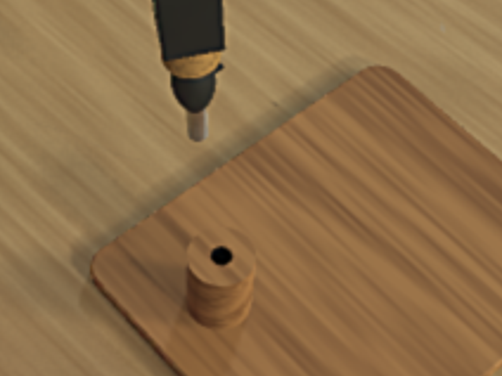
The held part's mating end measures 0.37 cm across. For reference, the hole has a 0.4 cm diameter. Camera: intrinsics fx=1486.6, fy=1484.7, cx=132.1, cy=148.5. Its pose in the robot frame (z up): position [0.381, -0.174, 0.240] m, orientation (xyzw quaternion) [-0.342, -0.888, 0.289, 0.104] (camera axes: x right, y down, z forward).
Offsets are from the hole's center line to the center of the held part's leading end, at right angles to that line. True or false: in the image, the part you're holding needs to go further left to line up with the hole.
False
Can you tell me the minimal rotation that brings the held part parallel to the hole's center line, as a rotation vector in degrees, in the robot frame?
[-3, -3, 0]
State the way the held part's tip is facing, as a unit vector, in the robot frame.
[-0.06, 0.05, -1.00]
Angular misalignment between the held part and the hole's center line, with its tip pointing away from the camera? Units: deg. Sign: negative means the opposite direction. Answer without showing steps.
1
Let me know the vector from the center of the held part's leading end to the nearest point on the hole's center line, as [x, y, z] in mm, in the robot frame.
[12.5, 19.4, 0.0]
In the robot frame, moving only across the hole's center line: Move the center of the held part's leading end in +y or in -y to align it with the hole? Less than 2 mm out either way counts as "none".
+y
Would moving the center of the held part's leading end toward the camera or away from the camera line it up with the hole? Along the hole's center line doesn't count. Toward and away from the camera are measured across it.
Toward
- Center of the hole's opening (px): [221, 255]
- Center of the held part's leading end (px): [197, 133]
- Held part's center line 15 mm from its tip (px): [193, 83]
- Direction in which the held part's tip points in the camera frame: [0.09, 0.58, 0.81]
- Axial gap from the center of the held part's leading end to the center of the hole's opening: 5.0 mm
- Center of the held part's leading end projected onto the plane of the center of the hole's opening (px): [197, 150]
